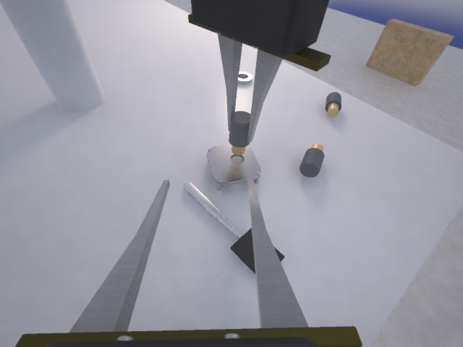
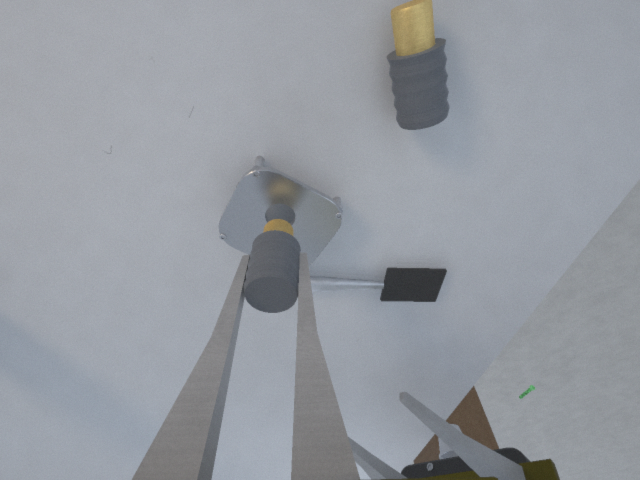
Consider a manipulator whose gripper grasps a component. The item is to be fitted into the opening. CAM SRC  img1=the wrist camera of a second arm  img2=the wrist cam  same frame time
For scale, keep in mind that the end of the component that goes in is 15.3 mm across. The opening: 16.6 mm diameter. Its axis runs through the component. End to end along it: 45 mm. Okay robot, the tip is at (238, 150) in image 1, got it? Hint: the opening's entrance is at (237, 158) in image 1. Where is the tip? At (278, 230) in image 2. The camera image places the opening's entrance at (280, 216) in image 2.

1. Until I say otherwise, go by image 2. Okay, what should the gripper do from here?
It's lined up and straight, so slide it straight in.
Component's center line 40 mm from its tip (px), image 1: (241, 121)
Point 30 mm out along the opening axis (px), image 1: (239, 139)
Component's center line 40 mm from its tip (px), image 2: (272, 286)
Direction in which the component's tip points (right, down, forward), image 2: [0.00, -0.62, 0.78]
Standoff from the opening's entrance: 13 mm
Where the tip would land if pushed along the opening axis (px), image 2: (280, 216)
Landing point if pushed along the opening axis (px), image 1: (237, 158)
